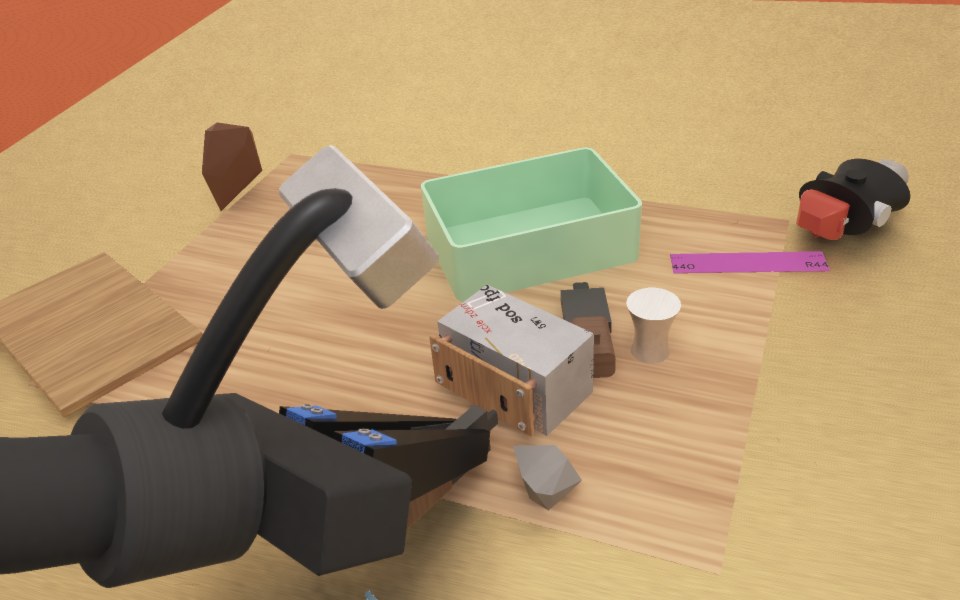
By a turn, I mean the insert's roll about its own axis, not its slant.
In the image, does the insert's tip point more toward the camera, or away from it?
away
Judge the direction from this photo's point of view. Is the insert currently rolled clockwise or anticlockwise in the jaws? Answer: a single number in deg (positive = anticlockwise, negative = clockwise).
-12.4
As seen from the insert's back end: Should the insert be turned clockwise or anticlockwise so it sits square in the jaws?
anticlockwise
